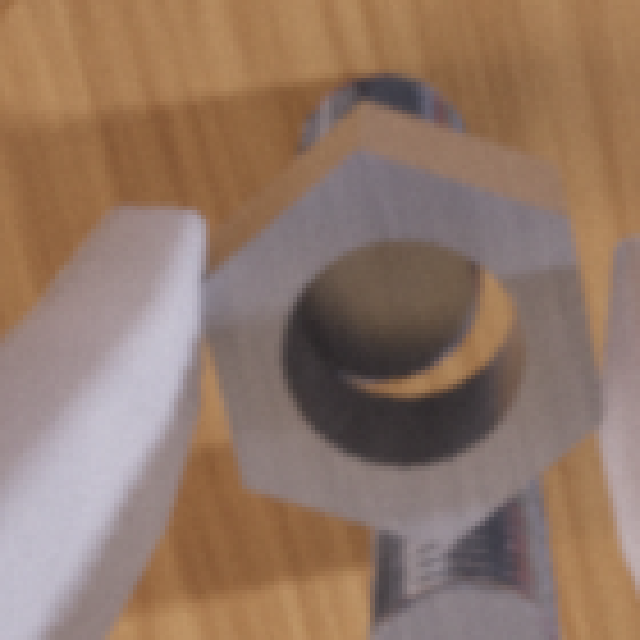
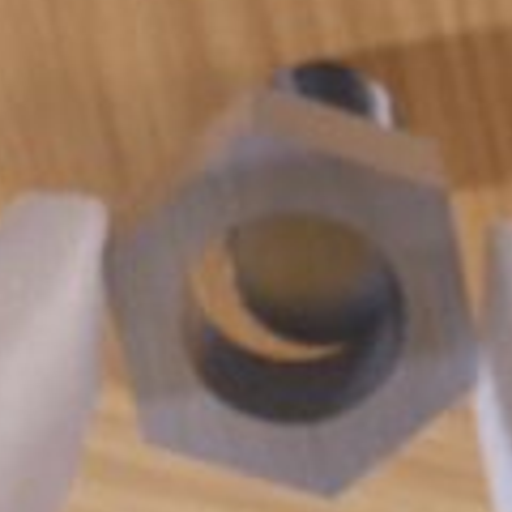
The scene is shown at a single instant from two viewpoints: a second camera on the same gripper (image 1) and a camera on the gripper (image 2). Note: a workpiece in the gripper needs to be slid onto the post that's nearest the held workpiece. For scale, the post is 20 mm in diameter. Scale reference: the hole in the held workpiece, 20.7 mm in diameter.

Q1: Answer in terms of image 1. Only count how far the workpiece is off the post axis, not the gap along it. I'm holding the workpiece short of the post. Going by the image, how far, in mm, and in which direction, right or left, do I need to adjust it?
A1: 2.8 mm, left
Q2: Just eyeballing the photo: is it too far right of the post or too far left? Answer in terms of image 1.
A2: It's too far right.
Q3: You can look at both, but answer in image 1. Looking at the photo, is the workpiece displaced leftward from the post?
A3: No
